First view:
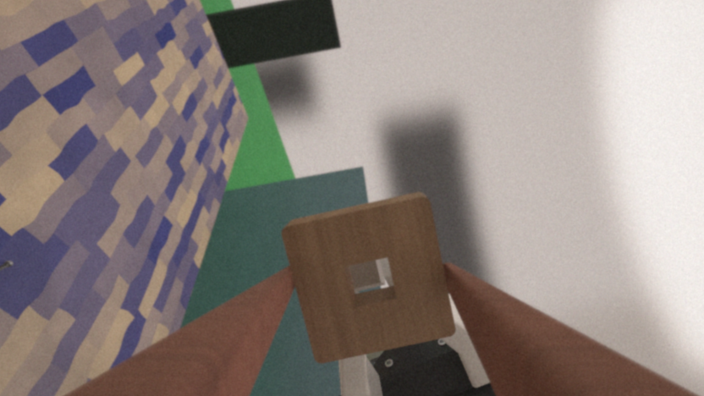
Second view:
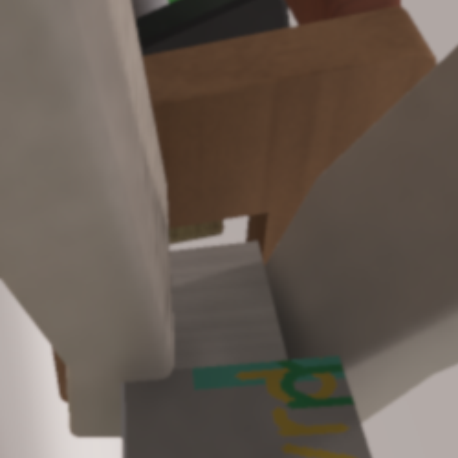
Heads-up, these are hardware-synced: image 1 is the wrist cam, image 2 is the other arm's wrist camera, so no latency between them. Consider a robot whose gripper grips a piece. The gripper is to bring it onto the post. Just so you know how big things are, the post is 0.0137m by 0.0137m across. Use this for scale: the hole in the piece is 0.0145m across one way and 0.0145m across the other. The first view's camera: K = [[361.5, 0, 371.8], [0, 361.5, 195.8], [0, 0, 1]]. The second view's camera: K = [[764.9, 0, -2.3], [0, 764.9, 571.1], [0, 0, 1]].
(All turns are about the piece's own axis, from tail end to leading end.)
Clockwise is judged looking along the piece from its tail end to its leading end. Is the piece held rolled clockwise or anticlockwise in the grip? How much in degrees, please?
12° anticlockwise
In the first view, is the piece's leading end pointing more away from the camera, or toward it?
Away
